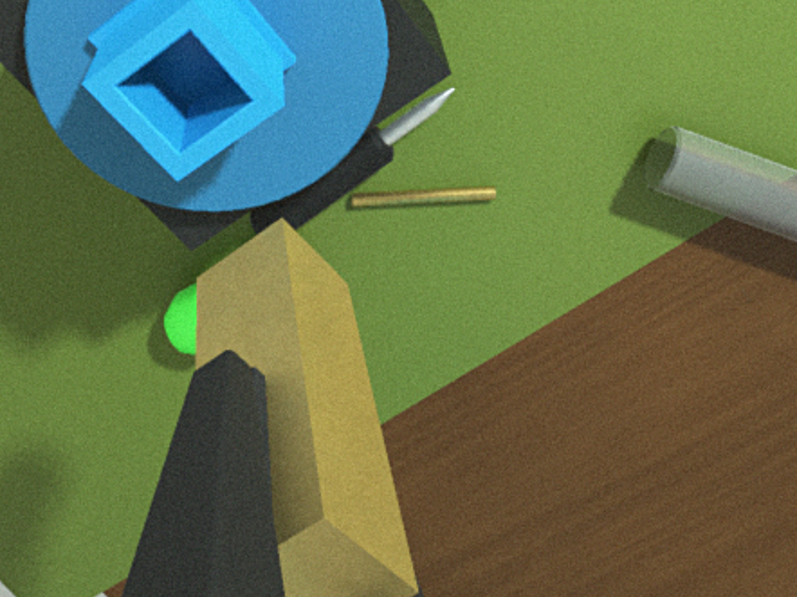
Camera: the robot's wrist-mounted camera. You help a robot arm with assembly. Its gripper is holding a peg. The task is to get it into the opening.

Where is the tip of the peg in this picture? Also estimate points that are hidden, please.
(273, 280)
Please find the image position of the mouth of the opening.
(184, 95)
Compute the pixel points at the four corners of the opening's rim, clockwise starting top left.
(115, 87), (189, 31), (252, 102), (179, 154)
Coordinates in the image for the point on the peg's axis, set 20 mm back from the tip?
(283, 377)
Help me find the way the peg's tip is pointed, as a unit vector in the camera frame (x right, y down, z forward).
[-0.12, -0.47, 0.88]
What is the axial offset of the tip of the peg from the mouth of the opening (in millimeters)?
38.5
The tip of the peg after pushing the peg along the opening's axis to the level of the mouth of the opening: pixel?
(271, 157)
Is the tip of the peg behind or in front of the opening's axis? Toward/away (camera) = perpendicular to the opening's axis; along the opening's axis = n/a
behind
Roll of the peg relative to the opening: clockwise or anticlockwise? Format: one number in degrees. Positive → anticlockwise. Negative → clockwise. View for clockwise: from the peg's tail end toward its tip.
0.5
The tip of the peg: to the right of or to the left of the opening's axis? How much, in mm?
16.9 mm right
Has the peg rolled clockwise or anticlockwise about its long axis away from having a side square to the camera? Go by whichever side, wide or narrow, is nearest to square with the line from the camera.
anticlockwise
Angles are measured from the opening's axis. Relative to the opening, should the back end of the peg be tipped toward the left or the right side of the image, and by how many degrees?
Toward the left side, 3.6 degrees
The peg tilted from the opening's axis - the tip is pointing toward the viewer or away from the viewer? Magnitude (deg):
0.9° toward
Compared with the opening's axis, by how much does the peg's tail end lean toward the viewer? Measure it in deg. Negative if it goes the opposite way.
-0.9
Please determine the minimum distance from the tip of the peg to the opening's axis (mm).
20.3
